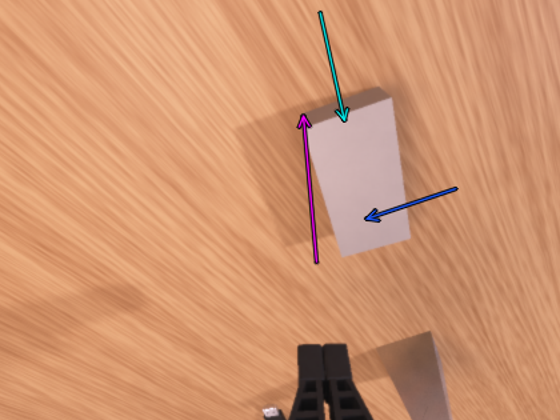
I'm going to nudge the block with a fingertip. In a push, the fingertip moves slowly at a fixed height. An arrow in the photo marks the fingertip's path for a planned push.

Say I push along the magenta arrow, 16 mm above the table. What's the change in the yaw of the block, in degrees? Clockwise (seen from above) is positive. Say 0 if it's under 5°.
9
